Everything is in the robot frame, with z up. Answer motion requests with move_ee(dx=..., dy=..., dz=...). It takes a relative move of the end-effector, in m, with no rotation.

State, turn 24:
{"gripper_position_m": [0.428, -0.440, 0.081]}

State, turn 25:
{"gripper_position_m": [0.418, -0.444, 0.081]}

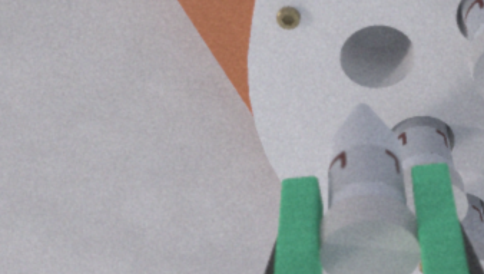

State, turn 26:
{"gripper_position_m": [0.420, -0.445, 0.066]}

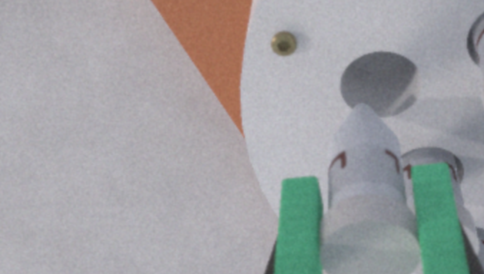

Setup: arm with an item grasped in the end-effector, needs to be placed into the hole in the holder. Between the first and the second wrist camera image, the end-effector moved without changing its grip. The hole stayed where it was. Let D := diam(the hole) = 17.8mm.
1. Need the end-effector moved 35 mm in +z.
move_ee(dx=0.000, dy=0.000, dz=0.035)
